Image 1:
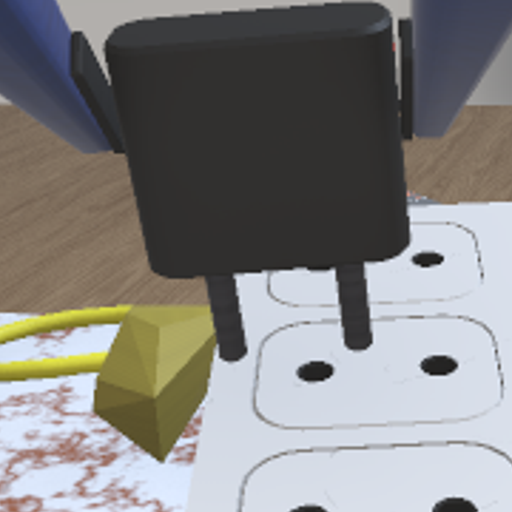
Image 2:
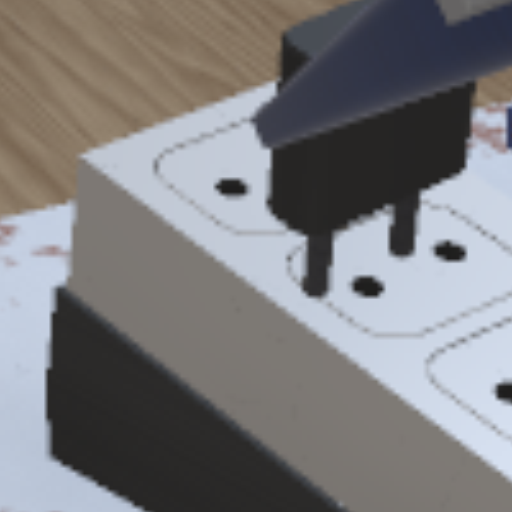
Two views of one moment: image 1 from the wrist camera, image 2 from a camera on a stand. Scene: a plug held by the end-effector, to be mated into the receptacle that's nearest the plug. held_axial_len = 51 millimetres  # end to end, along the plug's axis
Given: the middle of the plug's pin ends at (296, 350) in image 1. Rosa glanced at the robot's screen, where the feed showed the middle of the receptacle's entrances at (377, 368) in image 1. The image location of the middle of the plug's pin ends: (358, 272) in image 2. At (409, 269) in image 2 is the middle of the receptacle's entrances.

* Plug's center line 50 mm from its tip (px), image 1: (248, 29)
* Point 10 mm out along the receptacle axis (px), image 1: (374, 312)
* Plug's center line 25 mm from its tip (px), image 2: (371, 148)
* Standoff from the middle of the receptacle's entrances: 3.9 mm
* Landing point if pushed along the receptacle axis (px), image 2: (355, 291)
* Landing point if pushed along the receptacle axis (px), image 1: (298, 372)
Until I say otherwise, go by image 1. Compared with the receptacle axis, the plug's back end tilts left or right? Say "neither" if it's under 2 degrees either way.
Left
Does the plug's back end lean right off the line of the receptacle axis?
No
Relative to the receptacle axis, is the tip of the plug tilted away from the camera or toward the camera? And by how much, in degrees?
0.0 degrees
